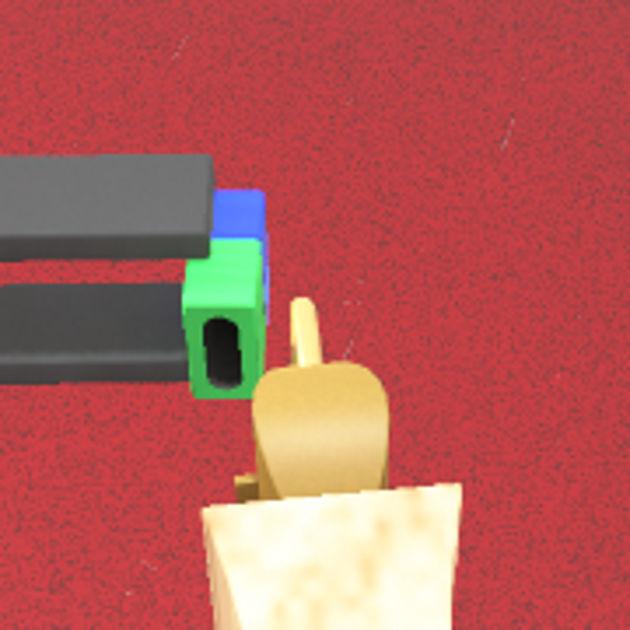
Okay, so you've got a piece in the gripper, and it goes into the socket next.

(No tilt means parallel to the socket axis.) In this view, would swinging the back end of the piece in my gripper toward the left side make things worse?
No

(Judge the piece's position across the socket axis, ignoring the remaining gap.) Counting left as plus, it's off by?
-10.3 mm

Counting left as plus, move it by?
10.3 mm

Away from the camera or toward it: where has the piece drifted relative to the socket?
Toward it
